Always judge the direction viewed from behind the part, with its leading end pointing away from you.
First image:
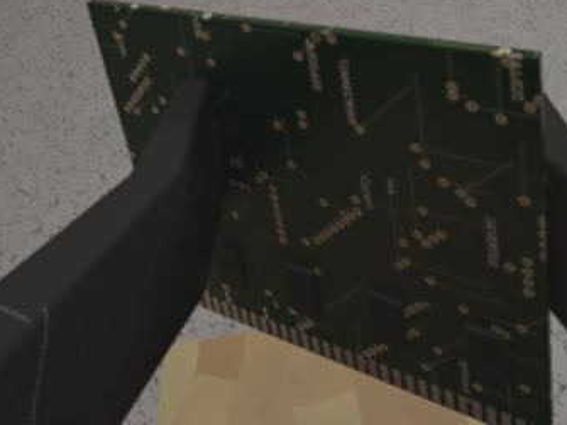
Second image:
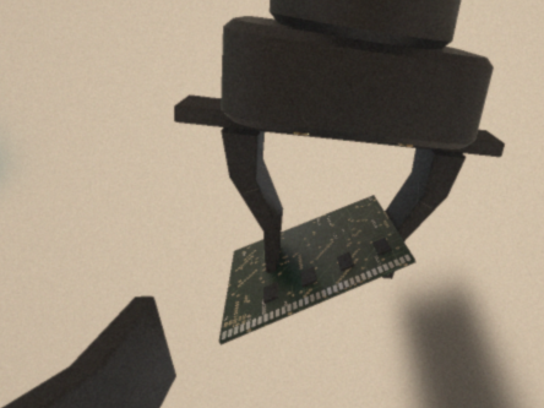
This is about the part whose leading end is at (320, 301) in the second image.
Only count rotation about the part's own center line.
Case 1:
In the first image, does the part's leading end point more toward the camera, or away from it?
Away
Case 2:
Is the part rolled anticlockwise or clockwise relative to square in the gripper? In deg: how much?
27° clockwise
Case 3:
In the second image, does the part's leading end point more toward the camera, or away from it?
Toward
